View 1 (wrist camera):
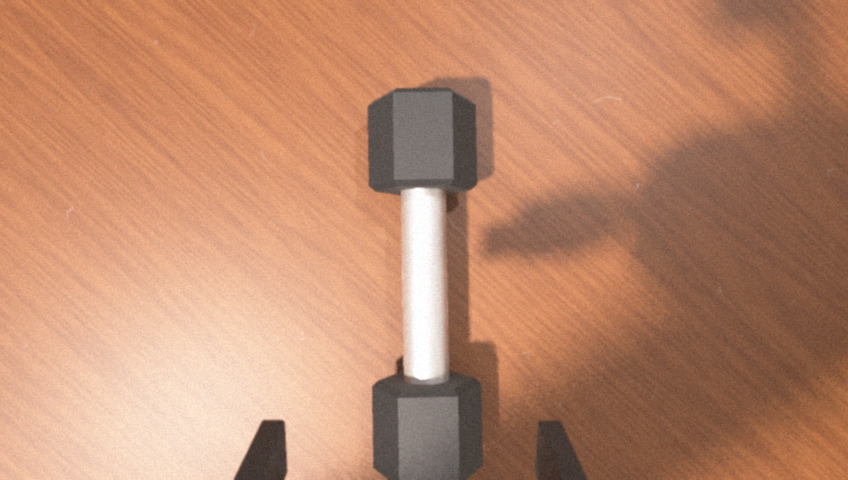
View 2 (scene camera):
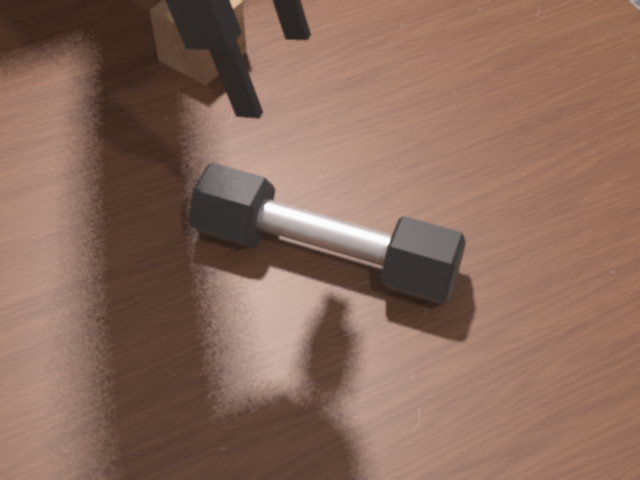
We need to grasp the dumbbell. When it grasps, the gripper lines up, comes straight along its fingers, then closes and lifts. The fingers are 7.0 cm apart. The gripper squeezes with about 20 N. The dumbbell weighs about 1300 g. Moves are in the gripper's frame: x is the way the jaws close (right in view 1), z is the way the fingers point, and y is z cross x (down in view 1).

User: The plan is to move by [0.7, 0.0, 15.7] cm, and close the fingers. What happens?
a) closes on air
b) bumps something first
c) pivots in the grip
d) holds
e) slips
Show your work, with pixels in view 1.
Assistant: Open fingertips: [362, 276] and [487, 277]
Their height above the table: 1.0 cm
Way in: clear.
The fingers overlap it by 3.0 cm from their tips.
Width at the pads: 2.4 cm
Once gripped, the pads press on it head-on.
Weight: about 1300 g
Center of mass: [424, 284]
The pads can hold that.
Answer: d
